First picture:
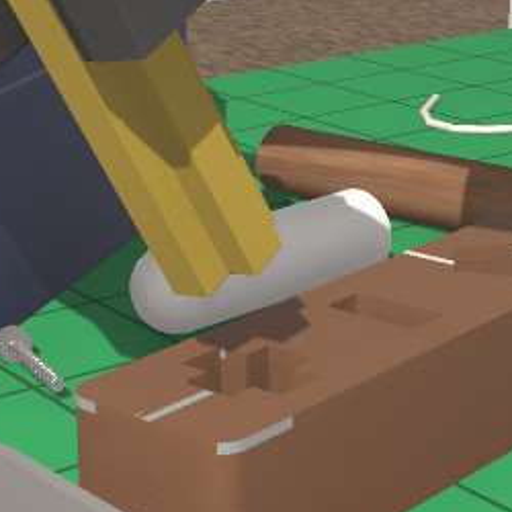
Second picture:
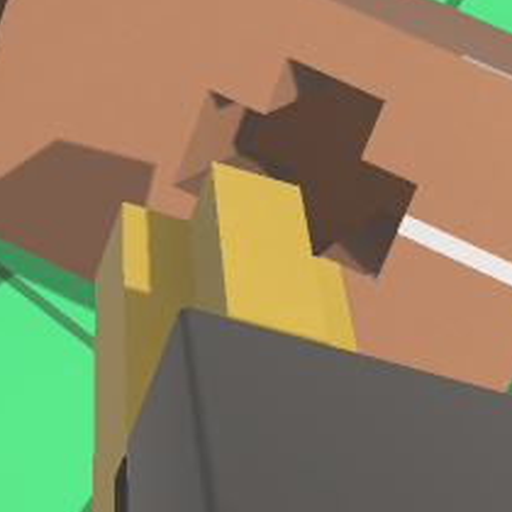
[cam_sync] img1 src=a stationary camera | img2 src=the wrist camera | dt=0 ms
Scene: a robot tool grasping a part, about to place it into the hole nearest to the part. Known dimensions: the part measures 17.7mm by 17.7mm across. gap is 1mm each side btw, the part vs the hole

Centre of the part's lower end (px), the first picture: (227, 259)
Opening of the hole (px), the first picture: (249, 370)
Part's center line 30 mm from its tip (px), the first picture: (137, 93)
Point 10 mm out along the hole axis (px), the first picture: (248, 307)
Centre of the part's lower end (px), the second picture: (217, 267)
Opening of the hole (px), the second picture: (292, 185)
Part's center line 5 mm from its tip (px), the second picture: (220, 301)
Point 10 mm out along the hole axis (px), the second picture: (260, 204)
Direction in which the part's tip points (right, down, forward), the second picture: [-0.06, -0.56, 0.83]
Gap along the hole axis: 16.6 mm
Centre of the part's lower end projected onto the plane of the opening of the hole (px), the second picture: (274, 229)
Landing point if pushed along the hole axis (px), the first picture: (228, 363)

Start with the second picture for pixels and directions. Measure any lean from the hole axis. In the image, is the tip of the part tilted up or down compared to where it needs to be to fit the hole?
up

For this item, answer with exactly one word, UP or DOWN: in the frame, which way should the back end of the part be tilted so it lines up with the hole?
UP

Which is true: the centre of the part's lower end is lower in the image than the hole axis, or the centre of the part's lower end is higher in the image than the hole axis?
Lower

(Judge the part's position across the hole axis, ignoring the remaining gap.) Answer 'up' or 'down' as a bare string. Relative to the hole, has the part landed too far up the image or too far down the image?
down

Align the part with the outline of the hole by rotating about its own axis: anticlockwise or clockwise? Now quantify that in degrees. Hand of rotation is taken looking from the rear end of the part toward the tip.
0 degrees

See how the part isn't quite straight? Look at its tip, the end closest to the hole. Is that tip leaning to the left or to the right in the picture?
Left

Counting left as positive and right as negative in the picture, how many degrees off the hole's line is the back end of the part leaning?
-19°

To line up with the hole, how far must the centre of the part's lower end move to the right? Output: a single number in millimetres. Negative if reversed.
1.6
